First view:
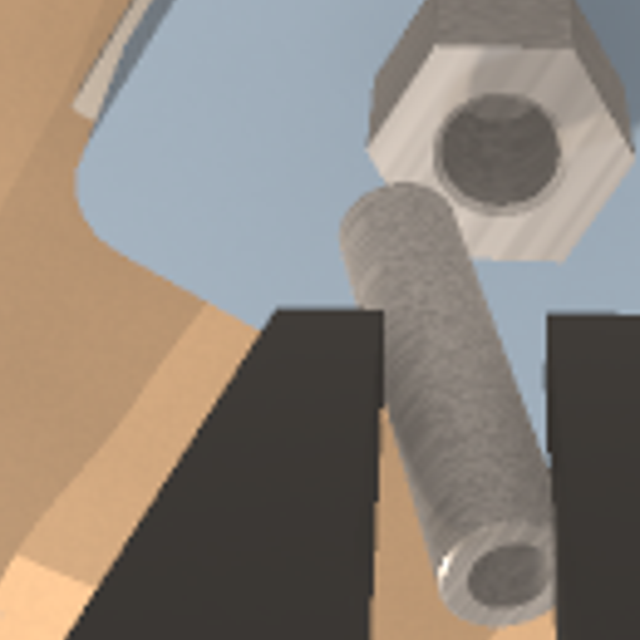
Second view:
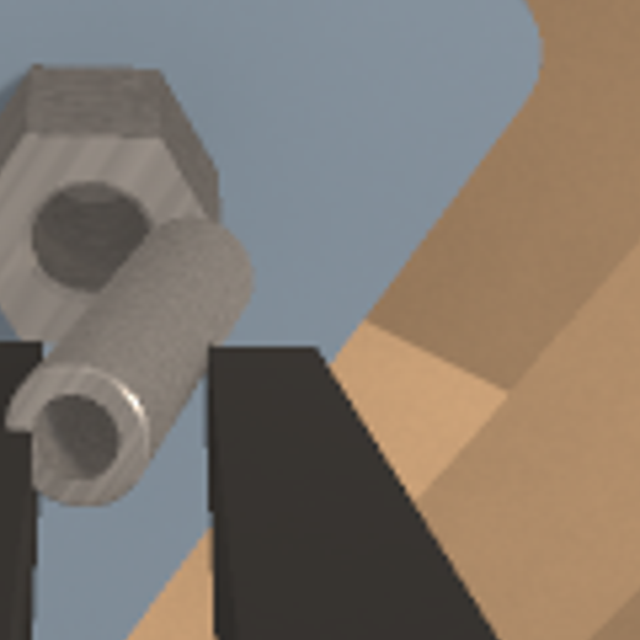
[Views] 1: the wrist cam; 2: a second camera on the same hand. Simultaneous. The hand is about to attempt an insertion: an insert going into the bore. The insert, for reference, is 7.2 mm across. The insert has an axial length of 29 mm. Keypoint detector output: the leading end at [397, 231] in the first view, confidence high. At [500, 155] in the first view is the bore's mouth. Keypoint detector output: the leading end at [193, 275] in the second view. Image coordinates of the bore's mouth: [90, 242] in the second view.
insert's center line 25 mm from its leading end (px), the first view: [490, 517]
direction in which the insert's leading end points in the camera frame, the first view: [-0.13, -0.49, 0.86]
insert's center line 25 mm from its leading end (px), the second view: [96, 409]
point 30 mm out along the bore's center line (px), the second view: [80, 494]
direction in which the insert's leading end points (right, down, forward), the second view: [0.31, -0.16, 0.94]
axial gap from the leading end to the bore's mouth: 7.8 mm
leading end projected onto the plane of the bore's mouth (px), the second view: [190, 220]
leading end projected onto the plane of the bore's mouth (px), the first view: [400, 177]
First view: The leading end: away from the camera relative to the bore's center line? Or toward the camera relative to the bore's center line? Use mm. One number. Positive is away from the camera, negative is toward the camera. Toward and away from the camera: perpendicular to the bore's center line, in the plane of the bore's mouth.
+1.7
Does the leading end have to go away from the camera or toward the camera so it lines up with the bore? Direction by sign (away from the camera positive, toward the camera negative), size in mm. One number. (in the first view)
-1.7
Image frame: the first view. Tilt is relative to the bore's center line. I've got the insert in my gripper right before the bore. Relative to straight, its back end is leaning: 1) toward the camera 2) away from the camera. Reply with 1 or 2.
2
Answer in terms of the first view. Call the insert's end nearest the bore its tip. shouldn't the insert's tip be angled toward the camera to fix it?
no
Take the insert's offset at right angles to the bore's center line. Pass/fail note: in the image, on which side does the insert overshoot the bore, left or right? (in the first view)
Left
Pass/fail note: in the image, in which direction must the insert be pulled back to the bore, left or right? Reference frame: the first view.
Right
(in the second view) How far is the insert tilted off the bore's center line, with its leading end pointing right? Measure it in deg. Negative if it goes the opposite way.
+12
